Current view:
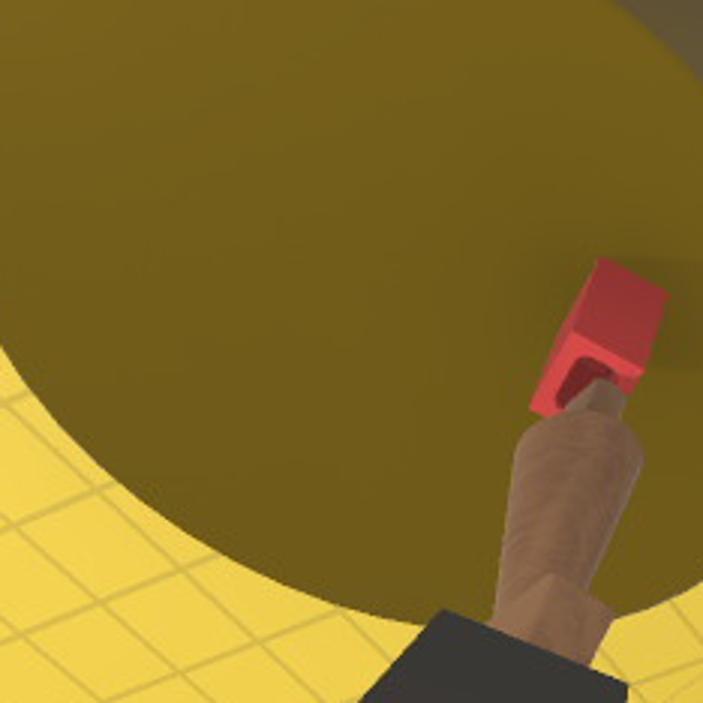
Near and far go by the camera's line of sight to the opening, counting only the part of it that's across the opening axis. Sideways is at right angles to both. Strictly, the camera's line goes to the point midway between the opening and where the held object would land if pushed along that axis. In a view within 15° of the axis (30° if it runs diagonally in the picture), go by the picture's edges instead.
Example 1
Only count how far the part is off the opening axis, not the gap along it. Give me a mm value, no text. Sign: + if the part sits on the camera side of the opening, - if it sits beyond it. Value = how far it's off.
-0.8

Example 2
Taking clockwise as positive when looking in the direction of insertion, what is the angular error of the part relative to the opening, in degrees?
14°

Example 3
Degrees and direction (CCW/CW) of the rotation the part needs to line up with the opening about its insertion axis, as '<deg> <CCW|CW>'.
14 CCW

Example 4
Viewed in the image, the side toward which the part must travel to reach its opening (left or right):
Left

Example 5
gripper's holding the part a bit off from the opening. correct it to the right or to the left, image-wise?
to the left

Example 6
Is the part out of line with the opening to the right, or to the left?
right

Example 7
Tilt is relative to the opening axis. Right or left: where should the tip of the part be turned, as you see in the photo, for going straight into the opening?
right

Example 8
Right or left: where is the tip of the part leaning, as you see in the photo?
left

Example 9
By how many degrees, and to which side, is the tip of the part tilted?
2° to the left

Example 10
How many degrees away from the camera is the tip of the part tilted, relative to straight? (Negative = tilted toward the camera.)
-5°

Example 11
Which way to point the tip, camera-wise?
Away from the camera.

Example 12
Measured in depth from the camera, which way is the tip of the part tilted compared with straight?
Toward the camera
